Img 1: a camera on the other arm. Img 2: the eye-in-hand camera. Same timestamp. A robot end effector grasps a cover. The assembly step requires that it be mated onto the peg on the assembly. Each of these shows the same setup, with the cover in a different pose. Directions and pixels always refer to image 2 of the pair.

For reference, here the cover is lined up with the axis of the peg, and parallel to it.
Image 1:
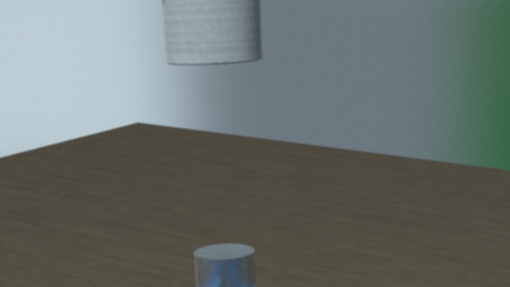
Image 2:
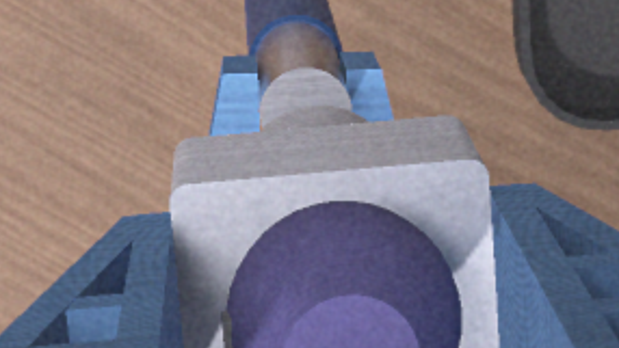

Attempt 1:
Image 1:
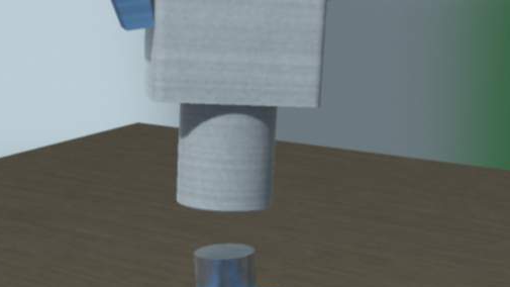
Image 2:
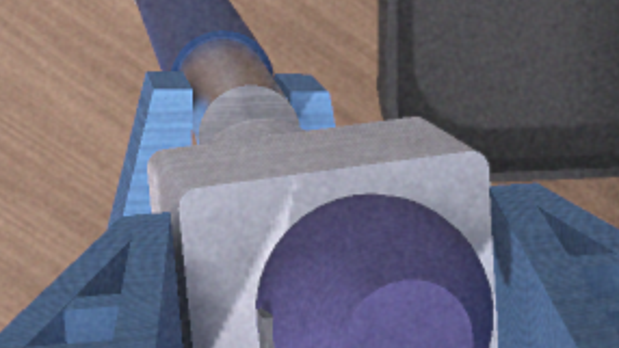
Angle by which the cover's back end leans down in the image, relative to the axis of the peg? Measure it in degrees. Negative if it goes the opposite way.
-1
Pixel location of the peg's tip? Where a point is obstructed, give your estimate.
(249, 135)
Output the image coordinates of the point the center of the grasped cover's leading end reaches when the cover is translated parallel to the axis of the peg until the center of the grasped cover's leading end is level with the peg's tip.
(250, 176)
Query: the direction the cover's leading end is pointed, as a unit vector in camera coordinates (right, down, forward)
[-0.26, -0.17, 0.95]
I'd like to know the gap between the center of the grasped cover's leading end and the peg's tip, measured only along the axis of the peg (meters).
0.0094 m
